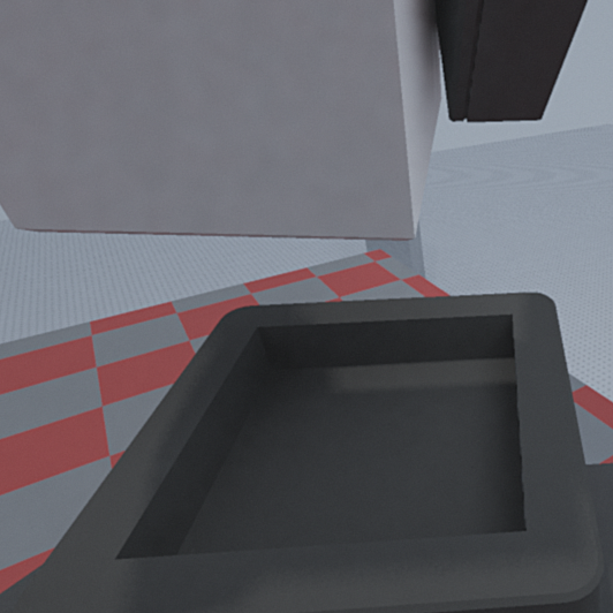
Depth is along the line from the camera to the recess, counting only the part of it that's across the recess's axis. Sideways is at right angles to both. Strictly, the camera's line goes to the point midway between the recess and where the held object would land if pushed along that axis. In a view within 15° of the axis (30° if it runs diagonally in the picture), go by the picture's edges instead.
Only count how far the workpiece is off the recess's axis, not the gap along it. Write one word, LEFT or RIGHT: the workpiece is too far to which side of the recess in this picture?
LEFT
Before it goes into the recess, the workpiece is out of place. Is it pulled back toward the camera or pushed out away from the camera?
Pushed out
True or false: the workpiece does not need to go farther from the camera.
True
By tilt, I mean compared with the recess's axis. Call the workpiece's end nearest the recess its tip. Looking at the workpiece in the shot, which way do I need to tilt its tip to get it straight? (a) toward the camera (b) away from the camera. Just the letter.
a
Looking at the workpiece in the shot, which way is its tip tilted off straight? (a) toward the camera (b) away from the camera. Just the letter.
b
